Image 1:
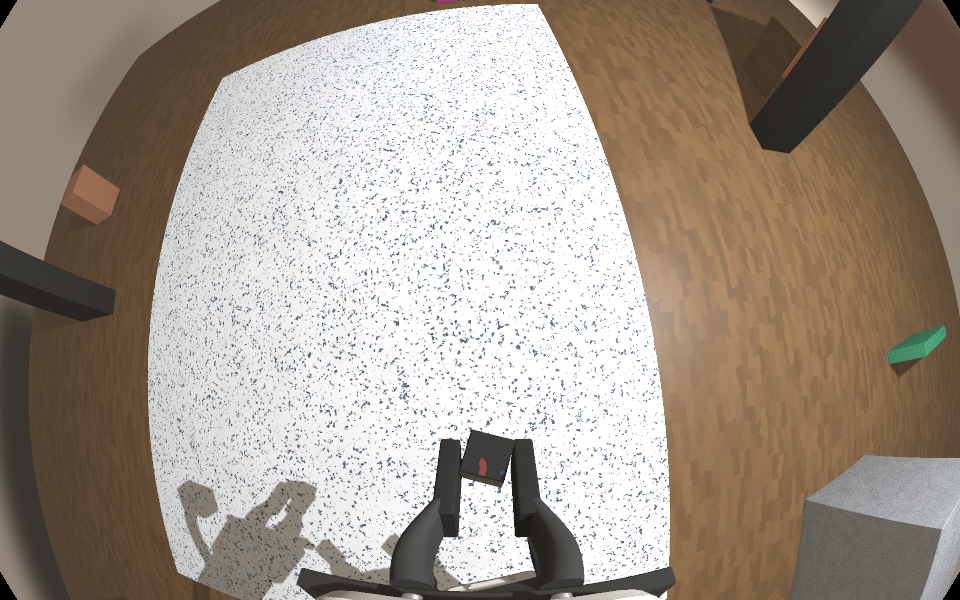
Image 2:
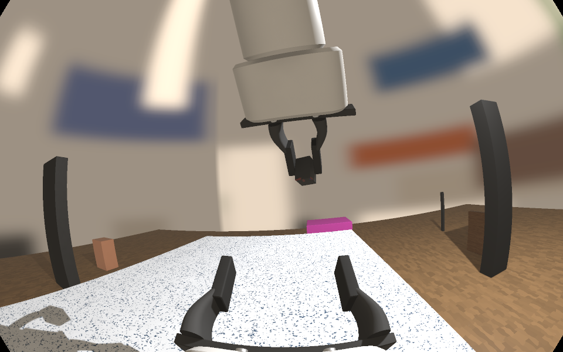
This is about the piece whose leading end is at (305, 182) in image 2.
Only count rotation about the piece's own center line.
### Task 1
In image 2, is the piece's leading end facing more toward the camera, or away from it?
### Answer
Toward
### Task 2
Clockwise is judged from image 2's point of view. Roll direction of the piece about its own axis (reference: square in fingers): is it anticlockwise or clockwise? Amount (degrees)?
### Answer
Anticlockwise, 15°
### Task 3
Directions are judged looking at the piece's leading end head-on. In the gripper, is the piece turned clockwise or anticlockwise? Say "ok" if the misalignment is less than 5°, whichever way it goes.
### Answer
Anticlockwise
